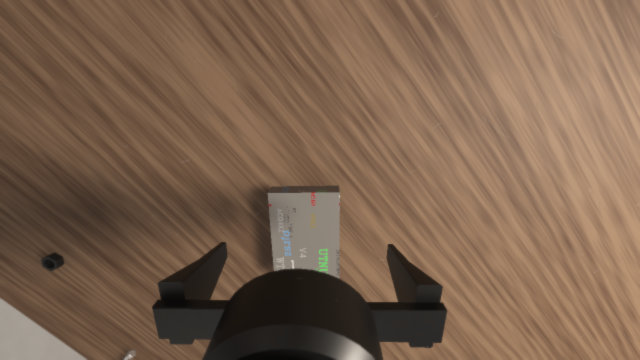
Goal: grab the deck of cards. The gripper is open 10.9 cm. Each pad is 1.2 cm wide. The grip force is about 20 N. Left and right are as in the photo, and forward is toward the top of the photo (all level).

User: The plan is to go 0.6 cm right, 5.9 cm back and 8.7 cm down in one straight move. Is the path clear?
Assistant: Yes
